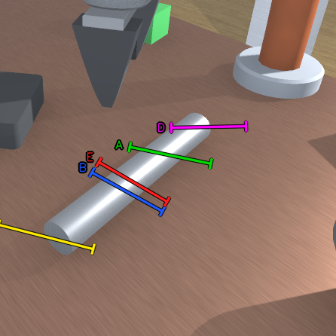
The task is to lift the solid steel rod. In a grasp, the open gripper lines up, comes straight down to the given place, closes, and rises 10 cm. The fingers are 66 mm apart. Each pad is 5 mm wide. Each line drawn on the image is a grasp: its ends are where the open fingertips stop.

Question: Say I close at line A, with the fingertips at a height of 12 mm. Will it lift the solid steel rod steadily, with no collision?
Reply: No.
